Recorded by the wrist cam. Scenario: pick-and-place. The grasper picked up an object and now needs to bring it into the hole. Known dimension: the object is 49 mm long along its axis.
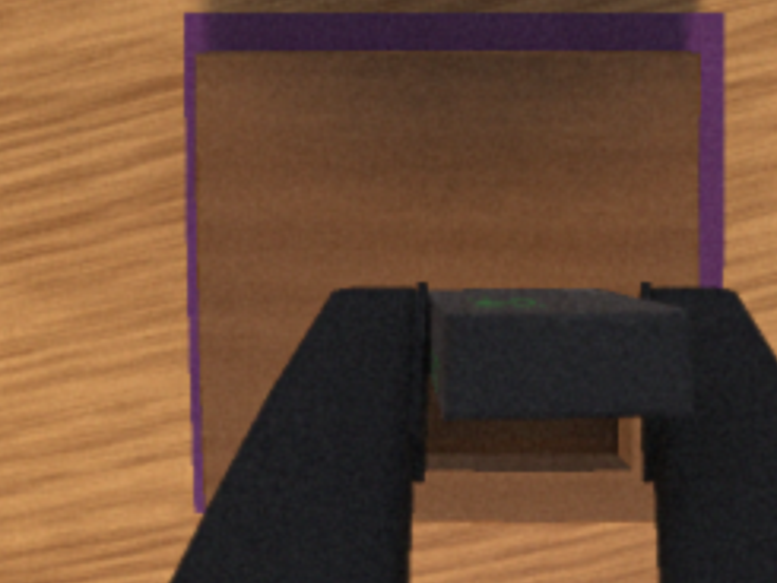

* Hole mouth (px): [515, 397]
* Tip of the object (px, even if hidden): [511, 324]
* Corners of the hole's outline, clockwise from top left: [410, 335], [620, 335], [619, 458], [411, 457]
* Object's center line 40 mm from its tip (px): [555, 356]
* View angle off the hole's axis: 13 degrees
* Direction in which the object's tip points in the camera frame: [-0.09, 0.14, 0.99]
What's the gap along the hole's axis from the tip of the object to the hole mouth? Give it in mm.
Unclear from nearly end-on: about 25 to 45 mm. A side view would settle it.
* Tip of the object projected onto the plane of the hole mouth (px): [515, 278]
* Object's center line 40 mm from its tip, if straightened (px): [503, 428]
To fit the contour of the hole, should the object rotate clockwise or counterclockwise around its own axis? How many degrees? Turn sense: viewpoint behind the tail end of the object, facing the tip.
0 degrees
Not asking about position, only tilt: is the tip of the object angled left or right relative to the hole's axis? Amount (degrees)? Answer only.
Left, 5 degrees
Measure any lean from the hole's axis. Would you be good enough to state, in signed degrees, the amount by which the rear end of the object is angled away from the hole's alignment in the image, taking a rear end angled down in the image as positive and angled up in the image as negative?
-7°
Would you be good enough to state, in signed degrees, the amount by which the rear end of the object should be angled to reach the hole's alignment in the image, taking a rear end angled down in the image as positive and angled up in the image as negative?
+7°
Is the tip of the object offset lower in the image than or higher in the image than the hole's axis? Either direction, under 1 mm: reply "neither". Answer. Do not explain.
Higher
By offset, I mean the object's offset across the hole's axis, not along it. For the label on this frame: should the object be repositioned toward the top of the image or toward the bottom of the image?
Bottom
